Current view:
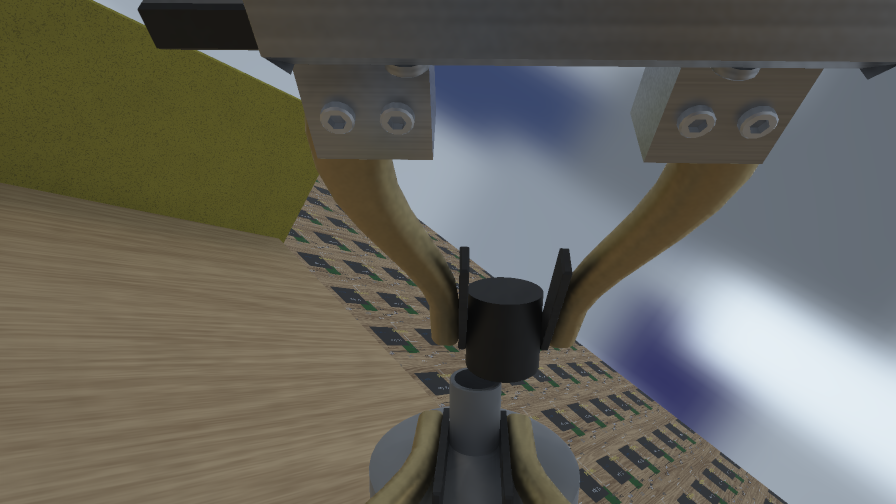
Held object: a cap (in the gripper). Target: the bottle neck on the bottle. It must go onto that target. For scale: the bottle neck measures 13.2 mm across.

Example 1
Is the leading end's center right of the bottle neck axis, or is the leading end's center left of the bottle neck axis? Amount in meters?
right, 0.0065 m
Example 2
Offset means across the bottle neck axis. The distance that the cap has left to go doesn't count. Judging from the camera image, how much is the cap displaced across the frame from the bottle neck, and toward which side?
6.5 mm toward the right
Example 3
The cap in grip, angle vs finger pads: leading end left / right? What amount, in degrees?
right, 0.1 deg
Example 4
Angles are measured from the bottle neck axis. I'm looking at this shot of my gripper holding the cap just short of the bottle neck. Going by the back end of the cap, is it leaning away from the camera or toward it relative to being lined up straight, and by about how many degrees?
Toward the camera, 2.5°
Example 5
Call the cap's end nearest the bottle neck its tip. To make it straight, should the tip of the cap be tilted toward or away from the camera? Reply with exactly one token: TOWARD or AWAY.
TOWARD
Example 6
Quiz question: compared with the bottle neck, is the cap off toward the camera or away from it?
Away from it
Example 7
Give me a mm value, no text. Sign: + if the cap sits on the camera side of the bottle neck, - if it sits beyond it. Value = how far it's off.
-1.8
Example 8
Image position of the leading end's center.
[501, 364]
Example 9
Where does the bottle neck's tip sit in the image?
[475, 378]
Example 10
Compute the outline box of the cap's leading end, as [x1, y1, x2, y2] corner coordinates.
[465, 347, 538, 383]
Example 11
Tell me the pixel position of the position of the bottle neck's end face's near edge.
[474, 391]
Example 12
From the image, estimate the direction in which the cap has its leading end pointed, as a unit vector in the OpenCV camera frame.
[-0.01, 0.96, 0.29]
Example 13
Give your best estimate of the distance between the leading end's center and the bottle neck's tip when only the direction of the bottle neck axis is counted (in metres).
0.0034 m
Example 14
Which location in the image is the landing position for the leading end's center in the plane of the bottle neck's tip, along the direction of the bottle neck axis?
[501, 376]
